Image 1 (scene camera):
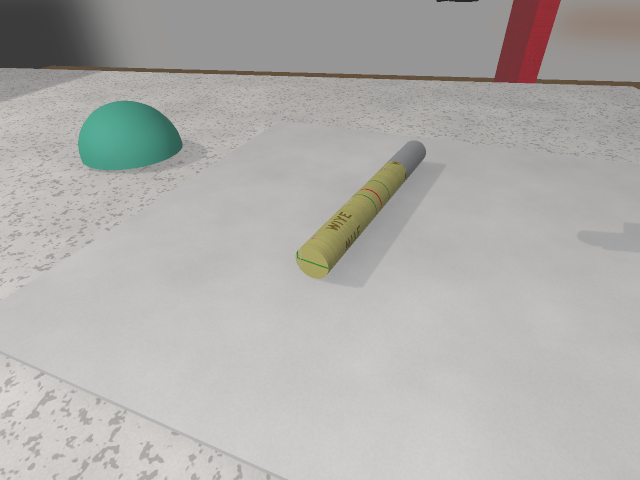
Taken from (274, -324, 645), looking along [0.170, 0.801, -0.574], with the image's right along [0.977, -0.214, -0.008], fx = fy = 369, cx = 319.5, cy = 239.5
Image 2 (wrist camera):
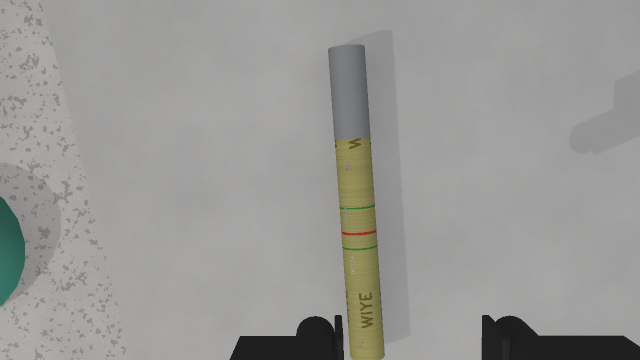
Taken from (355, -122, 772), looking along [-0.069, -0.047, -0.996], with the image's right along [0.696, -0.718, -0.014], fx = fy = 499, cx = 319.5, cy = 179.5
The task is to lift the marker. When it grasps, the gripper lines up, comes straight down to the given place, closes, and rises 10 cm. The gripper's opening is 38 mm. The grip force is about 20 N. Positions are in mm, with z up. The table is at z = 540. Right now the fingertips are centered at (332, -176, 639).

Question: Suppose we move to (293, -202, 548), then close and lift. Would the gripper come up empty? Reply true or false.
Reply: false

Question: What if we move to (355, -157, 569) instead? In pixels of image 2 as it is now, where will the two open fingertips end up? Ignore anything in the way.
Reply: (344, 199) and (437, 198)

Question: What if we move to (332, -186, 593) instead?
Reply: (358, 305) and (461, 305)
